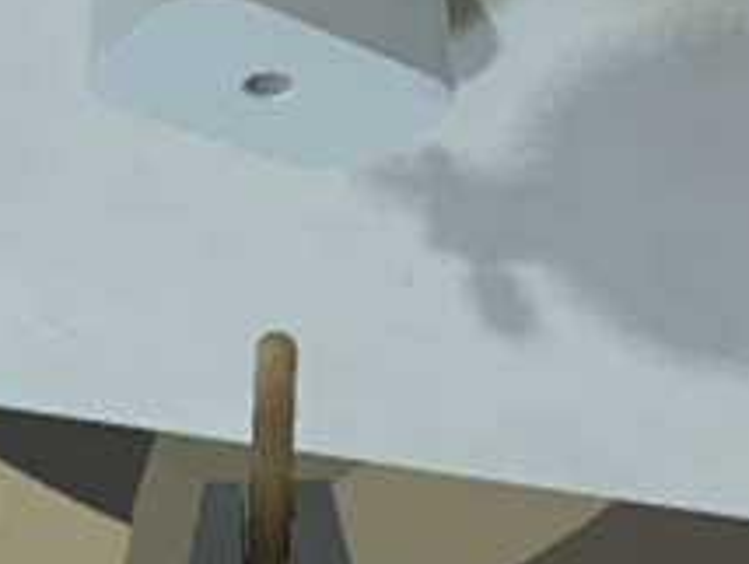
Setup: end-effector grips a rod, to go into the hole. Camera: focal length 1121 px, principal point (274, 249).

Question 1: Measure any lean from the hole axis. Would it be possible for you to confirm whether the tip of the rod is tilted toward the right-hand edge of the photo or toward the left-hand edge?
It is tilted toward the right-hand edge.

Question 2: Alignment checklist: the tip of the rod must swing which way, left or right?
left

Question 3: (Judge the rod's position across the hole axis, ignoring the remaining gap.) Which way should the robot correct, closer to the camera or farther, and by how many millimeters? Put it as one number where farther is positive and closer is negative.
-3.5 mm

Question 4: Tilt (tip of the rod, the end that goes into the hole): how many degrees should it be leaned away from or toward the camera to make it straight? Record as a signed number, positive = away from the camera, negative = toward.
6°
